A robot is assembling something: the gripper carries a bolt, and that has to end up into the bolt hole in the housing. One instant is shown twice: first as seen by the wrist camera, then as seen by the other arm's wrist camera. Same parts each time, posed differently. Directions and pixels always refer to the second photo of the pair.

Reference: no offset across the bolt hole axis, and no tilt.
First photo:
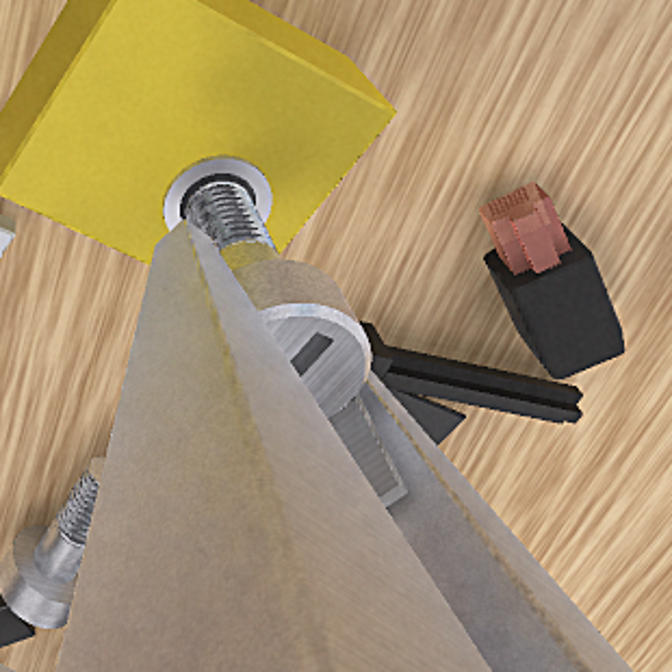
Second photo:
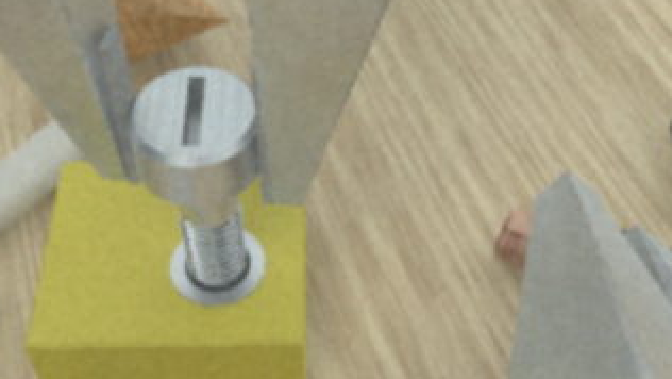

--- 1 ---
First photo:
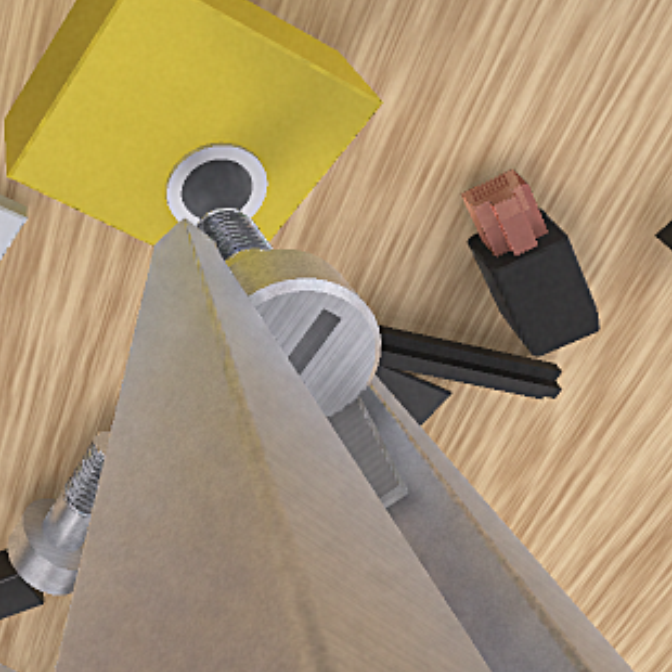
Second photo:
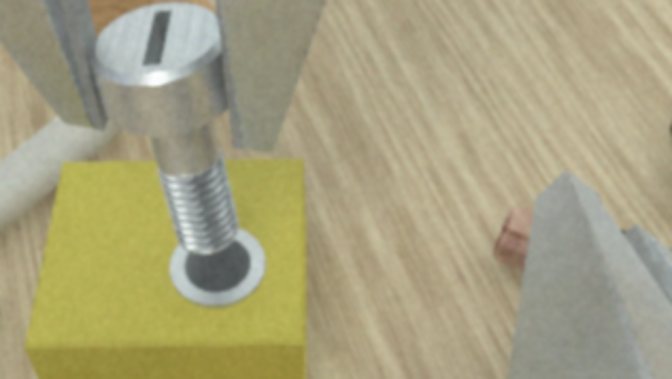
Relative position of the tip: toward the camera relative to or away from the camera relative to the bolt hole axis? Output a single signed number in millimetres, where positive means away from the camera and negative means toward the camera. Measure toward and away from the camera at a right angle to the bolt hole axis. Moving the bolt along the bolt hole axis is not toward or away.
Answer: -2.2
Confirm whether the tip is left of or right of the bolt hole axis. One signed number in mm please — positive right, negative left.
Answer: -0.8
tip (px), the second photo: [208, 233]
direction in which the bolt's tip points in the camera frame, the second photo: [0.12, 0.77, 0.62]
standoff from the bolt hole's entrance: 13.8 mm

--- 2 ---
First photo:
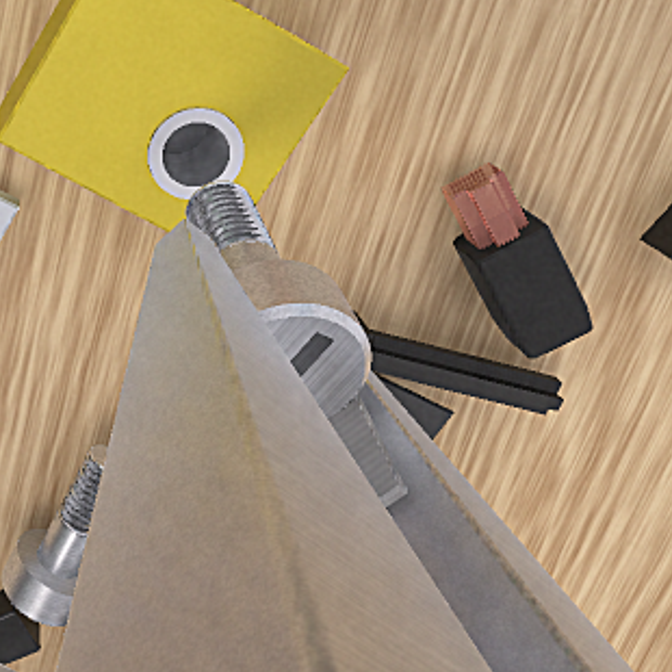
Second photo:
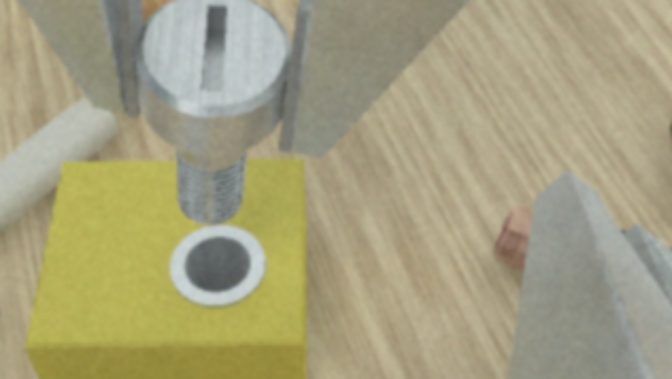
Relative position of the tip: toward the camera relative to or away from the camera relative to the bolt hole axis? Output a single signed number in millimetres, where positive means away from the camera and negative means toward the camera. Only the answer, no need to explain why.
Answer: -2.5
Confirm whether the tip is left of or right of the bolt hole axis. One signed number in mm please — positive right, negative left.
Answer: 0.5
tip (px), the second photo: [210, 198]
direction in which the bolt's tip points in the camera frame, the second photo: [-0.10, 0.55, 0.83]
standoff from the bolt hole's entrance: 24.6 mm

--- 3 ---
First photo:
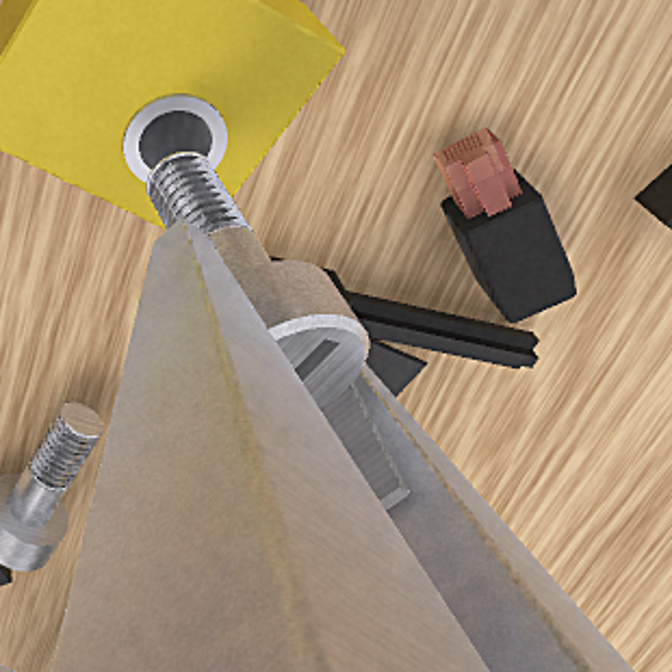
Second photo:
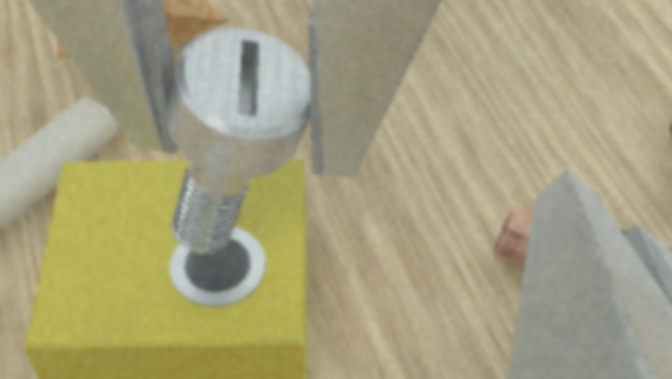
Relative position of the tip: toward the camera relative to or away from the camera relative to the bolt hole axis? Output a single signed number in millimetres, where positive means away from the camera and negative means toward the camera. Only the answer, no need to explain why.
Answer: -0.3
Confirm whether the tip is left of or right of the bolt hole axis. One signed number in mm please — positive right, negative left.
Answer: -1.9
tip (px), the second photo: [201, 227]
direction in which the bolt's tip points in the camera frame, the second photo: [-0.25, 0.61, 0.76]
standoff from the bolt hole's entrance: 13.2 mm
